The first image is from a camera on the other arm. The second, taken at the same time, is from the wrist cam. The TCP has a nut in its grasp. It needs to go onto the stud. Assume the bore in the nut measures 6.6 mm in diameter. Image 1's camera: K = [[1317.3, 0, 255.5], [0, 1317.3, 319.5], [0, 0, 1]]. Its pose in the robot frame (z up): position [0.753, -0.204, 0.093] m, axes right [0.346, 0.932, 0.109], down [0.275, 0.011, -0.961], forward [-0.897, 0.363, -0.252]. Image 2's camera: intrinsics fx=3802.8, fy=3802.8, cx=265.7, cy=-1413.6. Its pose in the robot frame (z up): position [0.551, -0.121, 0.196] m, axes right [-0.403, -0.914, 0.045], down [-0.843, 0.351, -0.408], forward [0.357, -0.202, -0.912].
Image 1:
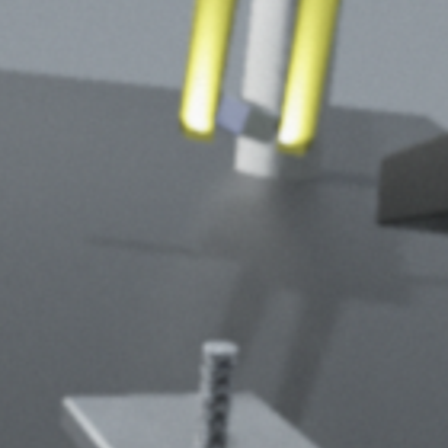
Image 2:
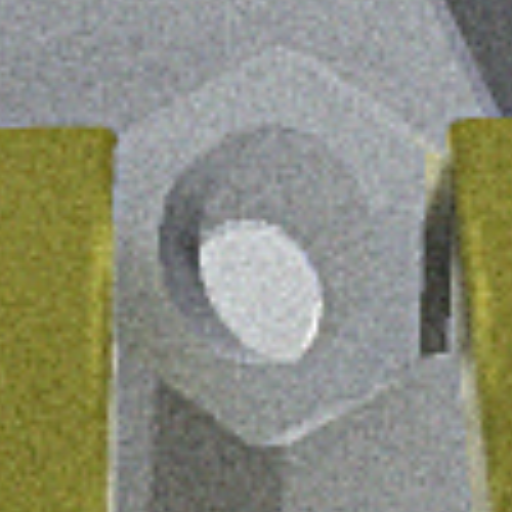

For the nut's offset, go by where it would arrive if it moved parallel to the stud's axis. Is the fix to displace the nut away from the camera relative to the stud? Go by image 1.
Yes
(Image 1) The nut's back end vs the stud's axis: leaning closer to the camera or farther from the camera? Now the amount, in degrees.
1.0° closer
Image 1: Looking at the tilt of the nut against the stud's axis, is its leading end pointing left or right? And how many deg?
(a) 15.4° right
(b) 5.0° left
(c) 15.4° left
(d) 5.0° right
c
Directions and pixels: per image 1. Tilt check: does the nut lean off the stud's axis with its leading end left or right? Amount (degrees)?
15.4° left
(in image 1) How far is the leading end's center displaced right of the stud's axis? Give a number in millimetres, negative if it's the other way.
0
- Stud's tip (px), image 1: [221, 346]
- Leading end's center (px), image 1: [242, 133]
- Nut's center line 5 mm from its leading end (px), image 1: [254, 105]
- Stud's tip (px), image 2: [248, 301]
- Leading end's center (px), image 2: [301, 245]
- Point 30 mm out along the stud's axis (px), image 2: [285, 304]
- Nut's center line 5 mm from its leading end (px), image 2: [265, 243]
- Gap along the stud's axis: 37 mm
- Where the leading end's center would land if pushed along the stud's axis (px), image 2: [251, 254]
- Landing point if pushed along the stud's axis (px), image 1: [219, 349]
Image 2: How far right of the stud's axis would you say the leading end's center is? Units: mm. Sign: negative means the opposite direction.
0
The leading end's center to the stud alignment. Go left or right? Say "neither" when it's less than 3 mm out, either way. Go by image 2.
neither
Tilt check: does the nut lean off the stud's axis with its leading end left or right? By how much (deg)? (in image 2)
15.4° right
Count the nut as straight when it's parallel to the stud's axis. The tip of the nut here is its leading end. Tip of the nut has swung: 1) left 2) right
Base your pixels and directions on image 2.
2
